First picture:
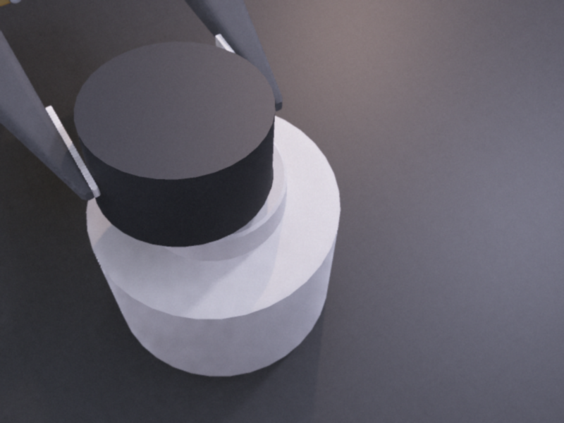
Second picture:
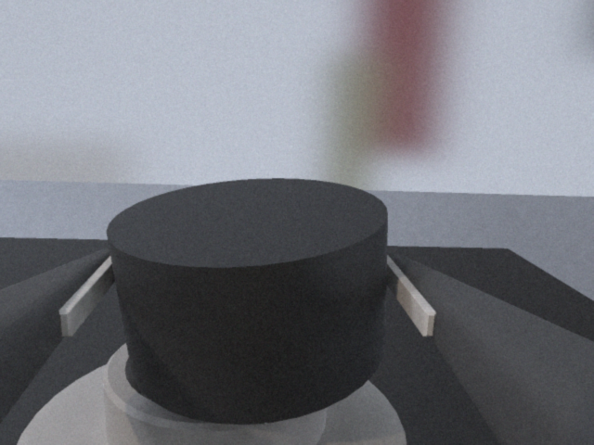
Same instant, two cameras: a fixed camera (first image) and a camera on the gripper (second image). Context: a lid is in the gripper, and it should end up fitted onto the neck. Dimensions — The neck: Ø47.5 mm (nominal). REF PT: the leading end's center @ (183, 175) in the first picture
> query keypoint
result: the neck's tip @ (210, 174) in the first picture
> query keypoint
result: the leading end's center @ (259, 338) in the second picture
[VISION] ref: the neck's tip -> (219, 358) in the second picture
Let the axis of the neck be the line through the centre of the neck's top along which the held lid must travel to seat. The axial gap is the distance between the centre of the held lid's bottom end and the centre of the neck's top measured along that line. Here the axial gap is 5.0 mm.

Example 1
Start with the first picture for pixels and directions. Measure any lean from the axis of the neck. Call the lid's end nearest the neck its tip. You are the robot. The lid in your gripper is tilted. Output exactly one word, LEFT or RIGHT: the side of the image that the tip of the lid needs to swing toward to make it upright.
RIGHT

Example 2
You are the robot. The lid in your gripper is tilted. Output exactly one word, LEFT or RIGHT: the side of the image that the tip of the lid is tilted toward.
LEFT

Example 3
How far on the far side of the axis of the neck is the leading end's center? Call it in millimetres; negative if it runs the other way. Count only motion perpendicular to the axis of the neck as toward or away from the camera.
-2

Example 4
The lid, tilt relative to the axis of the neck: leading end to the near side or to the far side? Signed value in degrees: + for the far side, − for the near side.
-6.8

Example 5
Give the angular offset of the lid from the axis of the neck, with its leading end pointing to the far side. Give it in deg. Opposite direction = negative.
-6.8
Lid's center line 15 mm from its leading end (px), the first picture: (179, 140)
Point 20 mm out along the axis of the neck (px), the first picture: (205, 134)
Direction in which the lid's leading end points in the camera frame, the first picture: [-0.04, 0.62, 0.78]
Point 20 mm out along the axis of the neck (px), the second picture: (219, 270)
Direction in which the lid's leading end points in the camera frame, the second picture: [0.04, 0.94, 0.33]
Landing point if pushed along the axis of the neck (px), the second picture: (259, 359)
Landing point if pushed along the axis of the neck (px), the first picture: (185, 184)
